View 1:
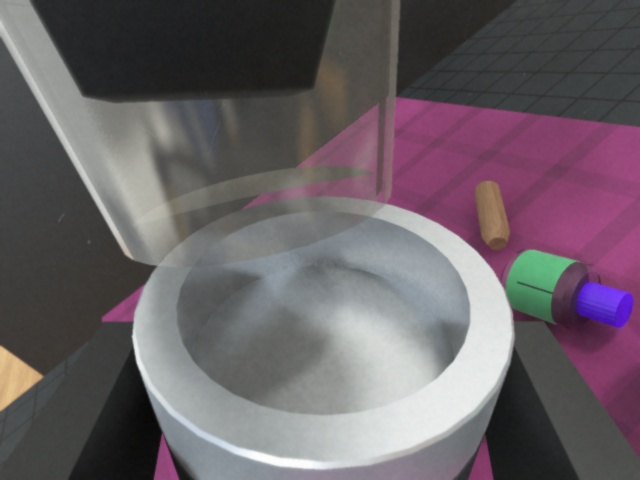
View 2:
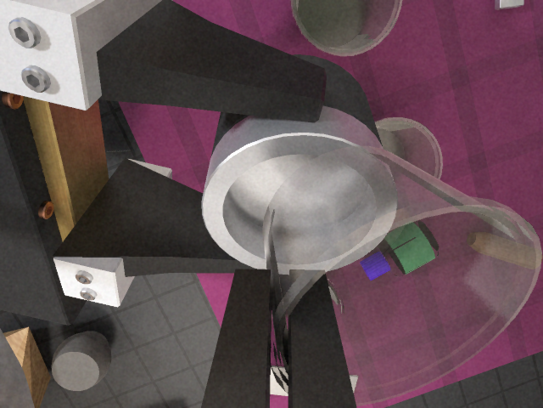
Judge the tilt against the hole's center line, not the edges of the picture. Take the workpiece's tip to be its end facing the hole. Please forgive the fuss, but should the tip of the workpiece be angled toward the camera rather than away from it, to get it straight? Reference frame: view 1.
No
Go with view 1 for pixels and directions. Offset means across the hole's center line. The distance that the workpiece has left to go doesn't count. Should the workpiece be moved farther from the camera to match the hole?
No
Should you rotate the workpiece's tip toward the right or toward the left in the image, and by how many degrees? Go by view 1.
Toward the left, 8.4°
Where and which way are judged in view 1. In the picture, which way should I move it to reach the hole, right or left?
right
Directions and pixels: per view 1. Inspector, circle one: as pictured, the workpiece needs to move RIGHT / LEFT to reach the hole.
Right
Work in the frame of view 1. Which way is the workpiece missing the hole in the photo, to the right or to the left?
It's missing it to the left.
